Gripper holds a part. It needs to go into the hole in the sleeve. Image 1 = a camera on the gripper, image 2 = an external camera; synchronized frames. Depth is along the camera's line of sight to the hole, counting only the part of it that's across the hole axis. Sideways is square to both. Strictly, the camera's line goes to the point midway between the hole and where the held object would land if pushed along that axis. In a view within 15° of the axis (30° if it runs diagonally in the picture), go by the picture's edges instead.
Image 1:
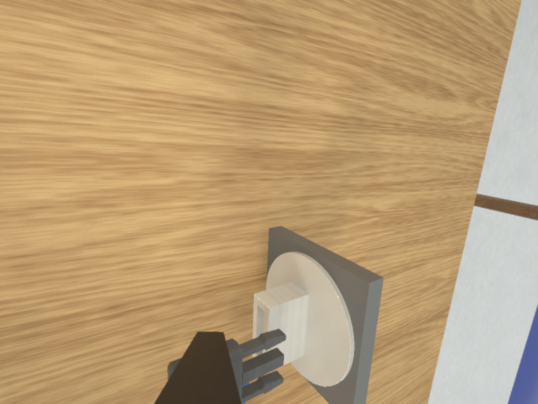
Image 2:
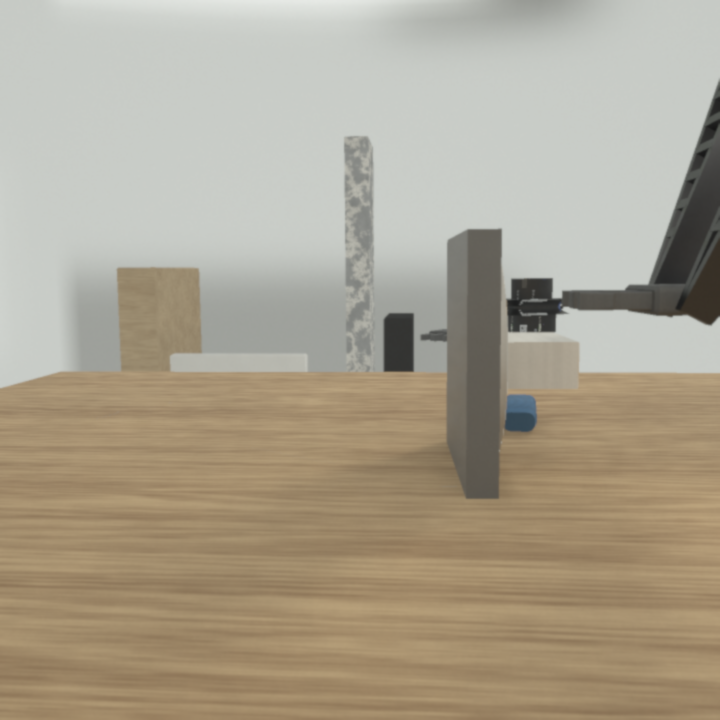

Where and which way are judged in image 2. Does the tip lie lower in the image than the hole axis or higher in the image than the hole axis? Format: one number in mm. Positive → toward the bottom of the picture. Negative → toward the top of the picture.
-16.4
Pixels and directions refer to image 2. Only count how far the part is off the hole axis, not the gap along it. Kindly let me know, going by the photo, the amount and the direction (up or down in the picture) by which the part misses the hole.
Up, 16.4 mm
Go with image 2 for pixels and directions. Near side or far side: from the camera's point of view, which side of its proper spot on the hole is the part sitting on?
Near side
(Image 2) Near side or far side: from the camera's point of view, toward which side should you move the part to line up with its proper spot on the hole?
Far side
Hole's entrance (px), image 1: (259, 333)
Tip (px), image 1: (281, 355)
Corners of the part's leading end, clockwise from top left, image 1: (278, 328), (286, 335), (283, 383), (276, 374)
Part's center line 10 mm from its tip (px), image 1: (259, 365)
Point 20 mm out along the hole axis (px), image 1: (217, 350)
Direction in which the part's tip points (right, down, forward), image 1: [0.83, -0.11, 0.54]
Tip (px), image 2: (570, 299)
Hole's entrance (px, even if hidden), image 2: (565, 358)
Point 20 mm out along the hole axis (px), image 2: (637, 358)
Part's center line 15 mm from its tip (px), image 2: (624, 299)
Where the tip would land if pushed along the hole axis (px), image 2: (568, 299)
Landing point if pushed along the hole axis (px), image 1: (282, 355)
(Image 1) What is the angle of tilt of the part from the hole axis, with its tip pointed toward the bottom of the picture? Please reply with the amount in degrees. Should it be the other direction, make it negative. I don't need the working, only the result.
0
